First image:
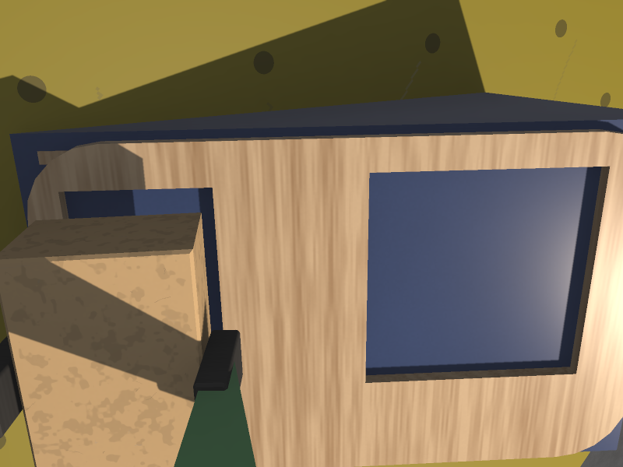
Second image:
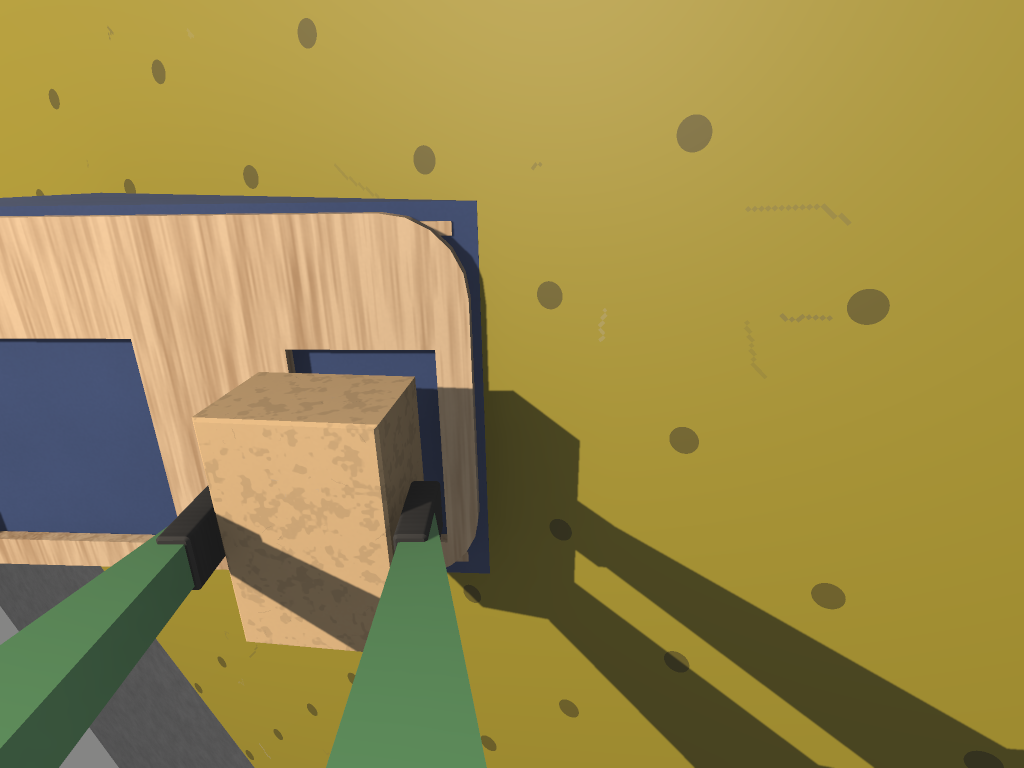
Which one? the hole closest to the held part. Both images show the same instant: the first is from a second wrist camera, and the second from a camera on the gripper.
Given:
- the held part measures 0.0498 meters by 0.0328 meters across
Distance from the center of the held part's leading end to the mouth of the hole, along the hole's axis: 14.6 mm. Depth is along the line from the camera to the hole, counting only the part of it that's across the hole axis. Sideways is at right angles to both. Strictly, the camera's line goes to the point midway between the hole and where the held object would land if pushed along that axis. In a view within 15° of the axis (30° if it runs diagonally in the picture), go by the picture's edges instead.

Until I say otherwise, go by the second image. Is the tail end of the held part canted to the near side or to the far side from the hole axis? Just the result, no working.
far side
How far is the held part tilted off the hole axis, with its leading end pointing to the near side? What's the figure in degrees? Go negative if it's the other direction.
+3
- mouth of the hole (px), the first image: [148, 292]
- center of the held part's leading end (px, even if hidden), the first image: [134, 324]
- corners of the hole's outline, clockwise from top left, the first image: [58, 191], [212, 187], [226, 380], [91, 386]
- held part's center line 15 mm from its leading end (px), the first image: [120, 360]
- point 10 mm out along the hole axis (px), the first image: [138, 311]
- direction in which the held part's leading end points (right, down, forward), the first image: [-0.11, -0.32, 0.94]
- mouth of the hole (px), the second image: [371, 451]
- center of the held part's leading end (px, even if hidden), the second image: [351, 480]
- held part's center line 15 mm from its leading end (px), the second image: [322, 520]
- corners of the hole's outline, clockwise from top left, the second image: [284, 349], [435, 350], [447, 542], [315, 539]
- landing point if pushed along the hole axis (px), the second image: [370, 448]
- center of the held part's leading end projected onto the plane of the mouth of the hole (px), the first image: [148, 295]
